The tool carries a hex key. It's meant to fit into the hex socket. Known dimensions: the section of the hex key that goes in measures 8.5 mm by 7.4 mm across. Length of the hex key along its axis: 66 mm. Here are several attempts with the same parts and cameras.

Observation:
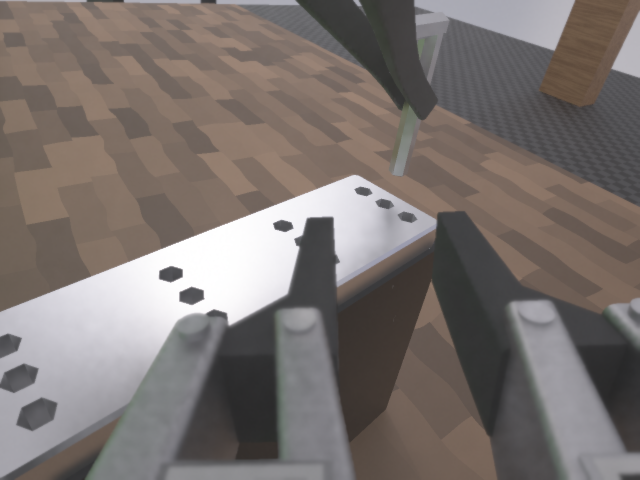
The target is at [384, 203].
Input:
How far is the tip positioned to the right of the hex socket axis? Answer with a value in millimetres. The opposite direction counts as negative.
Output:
2
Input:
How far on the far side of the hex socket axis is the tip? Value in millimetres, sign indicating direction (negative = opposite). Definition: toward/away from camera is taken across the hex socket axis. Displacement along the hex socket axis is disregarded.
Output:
12
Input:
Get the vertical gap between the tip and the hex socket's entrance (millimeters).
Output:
10

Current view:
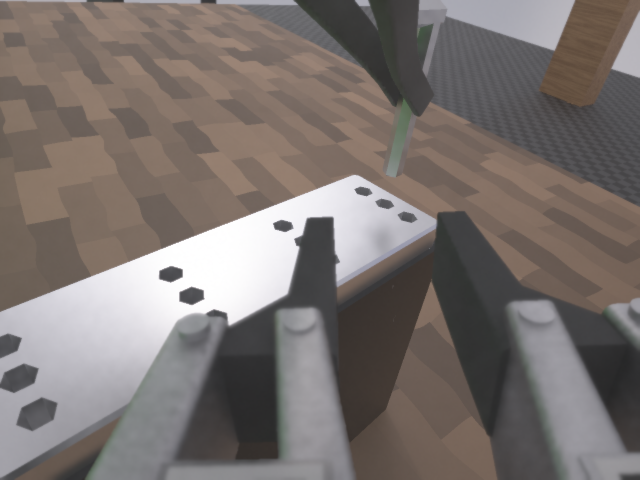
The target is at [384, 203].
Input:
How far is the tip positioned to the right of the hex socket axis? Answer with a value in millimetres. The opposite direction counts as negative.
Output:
0
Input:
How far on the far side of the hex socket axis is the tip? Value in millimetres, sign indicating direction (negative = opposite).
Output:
0
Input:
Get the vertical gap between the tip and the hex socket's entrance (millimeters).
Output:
15

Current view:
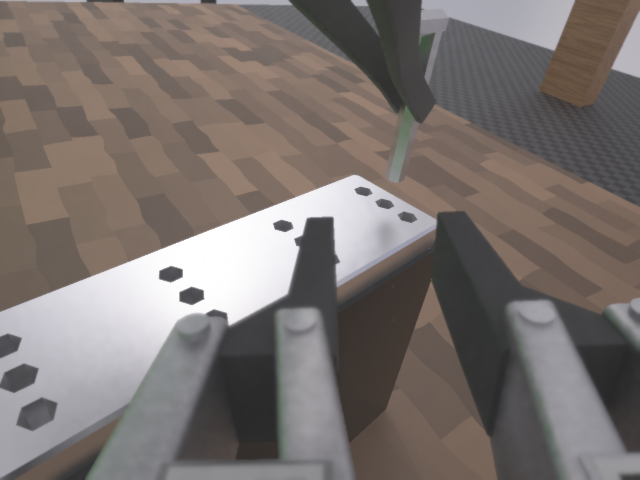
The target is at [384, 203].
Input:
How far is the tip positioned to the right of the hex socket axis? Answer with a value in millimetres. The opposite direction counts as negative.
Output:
1
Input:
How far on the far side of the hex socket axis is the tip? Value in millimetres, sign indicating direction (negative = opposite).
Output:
1
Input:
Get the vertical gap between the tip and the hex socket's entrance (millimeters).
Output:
13

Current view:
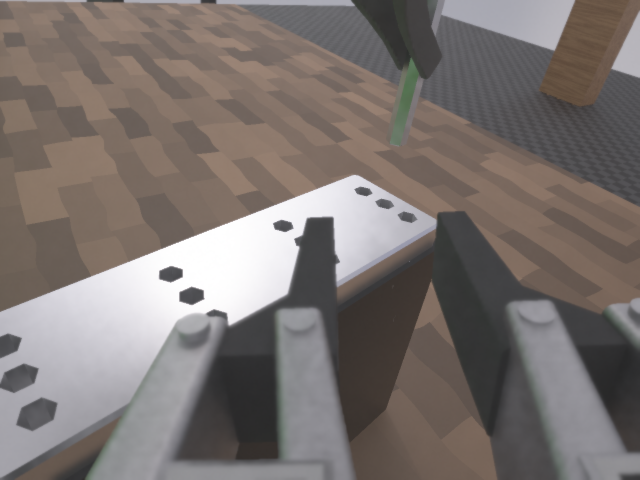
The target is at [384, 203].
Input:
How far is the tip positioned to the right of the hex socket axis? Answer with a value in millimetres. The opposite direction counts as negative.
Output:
-1
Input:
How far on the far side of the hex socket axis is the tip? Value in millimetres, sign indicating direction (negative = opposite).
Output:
0
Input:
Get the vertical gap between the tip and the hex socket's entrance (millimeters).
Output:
29

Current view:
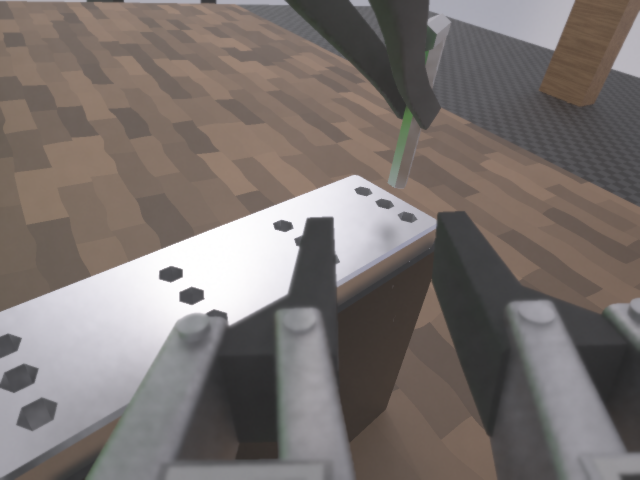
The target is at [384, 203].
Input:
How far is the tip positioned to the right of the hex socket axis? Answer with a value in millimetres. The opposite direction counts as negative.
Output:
3
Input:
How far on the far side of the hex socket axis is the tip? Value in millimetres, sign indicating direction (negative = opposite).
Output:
-2
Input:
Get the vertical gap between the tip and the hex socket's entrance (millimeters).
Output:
12

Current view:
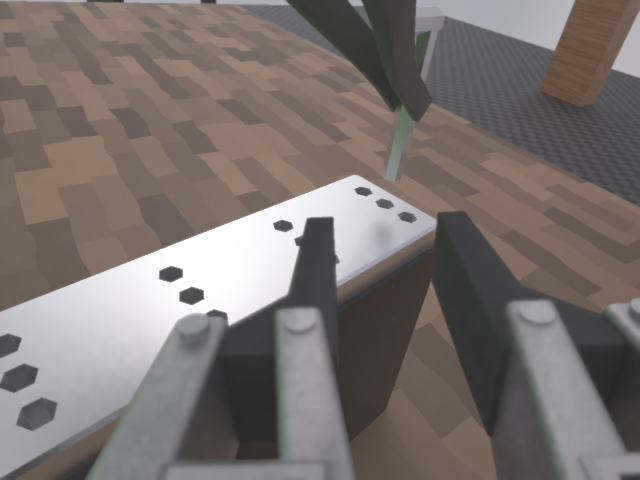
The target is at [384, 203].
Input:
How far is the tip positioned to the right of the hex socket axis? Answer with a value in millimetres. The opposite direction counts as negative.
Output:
0
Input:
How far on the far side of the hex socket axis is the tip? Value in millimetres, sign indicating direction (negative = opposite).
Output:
0
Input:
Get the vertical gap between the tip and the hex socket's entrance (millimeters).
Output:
13

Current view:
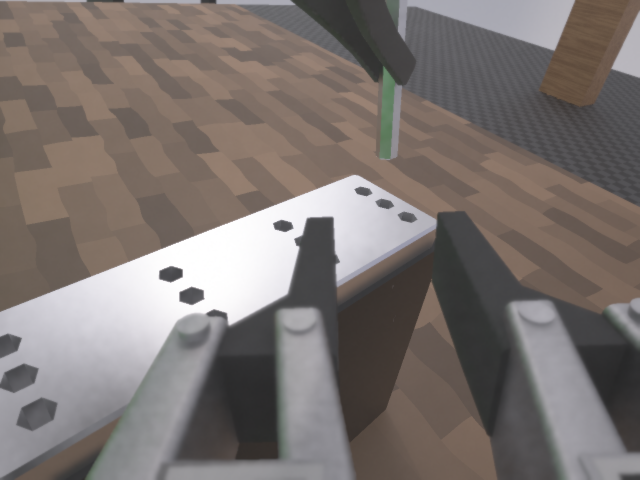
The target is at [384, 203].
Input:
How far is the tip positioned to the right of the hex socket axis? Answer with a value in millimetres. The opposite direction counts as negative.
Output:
-4
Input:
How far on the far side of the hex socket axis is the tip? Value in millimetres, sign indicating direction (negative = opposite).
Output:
-11
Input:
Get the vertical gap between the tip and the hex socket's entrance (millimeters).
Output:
27

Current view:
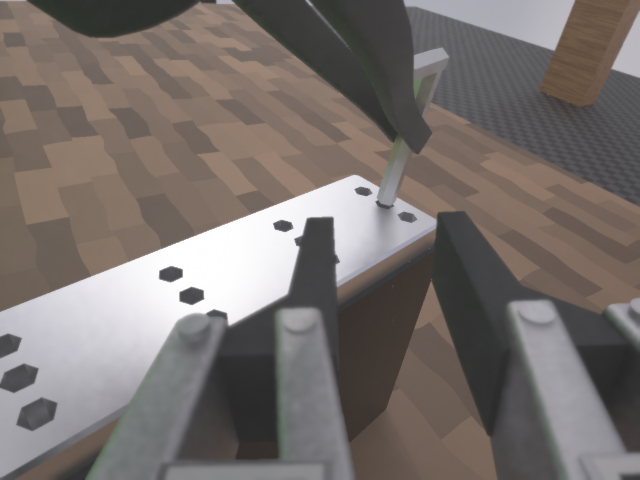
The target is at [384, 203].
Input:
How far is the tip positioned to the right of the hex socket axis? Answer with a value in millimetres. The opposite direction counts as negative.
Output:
0
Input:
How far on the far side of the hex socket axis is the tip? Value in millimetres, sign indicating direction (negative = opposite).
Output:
0
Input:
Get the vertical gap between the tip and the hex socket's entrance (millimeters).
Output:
1
